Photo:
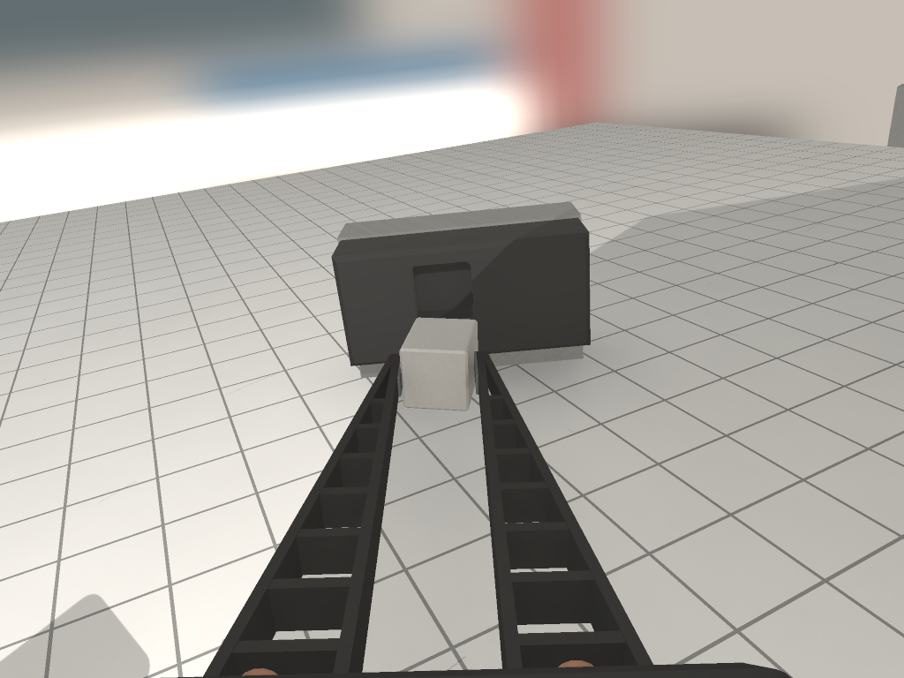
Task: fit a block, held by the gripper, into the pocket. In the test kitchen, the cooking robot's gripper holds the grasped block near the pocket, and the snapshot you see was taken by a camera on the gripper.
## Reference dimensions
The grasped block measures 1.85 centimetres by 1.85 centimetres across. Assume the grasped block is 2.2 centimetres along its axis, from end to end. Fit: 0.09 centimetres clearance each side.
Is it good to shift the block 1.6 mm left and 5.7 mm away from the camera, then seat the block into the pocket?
No. That move goes the wrong way. Swing the block's back end 10 degrees right, pivoting on its leading end. Roll it 4 degrees counterclockwise, as seen from its back end. Move the block 1.6 mm left and 5.7 mm toward the camera. Then push it straight in.
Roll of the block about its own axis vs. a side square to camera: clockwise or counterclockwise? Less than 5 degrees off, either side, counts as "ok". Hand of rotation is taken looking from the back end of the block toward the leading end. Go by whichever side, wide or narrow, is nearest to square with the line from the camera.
Counterclockwise
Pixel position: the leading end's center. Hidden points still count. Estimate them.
(447, 345)
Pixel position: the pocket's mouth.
(443, 292)
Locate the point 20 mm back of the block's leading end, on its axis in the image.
(435, 377)
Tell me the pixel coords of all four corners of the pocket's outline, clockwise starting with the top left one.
(409, 266), (470, 261), (475, 317), (416, 322)
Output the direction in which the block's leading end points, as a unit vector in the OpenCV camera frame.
[0.16, -0.43, 0.89]
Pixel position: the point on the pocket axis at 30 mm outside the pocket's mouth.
(442, 326)
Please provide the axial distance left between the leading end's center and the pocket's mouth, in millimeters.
31.0 mm
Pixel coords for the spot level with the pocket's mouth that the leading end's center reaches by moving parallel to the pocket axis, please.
(447, 308)
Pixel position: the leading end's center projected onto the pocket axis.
(442, 328)
